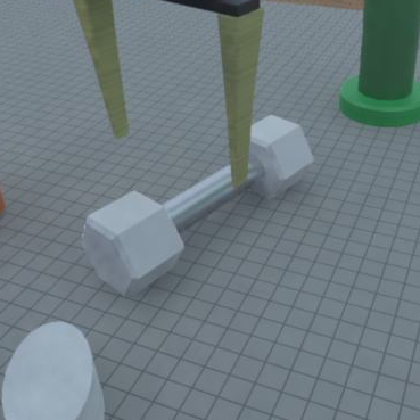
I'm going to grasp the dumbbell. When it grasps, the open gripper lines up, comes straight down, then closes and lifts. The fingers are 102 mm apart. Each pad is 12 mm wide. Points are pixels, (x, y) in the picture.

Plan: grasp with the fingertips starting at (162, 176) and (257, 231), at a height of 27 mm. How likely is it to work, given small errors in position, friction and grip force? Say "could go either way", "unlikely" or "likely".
could go either way
